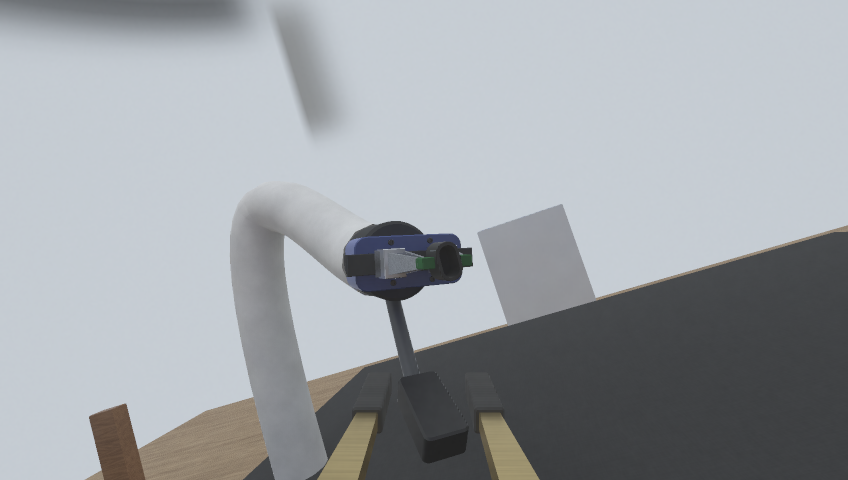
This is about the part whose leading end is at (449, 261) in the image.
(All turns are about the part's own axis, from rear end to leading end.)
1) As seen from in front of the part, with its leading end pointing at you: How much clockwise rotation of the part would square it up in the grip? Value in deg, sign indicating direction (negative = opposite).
12.7
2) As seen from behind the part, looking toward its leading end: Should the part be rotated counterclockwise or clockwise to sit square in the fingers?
counterclockwise
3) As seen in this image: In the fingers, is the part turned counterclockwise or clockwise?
counterclockwise
